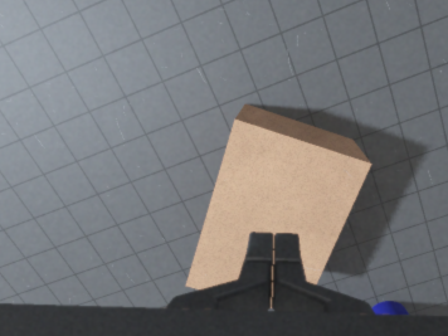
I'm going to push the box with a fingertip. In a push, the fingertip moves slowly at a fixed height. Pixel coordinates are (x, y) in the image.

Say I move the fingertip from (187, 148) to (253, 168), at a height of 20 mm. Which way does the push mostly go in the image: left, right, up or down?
right

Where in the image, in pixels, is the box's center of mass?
(273, 209)

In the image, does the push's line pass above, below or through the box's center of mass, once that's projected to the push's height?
Above it

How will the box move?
It slides, and turns clockwise by about 25° (seen from above).
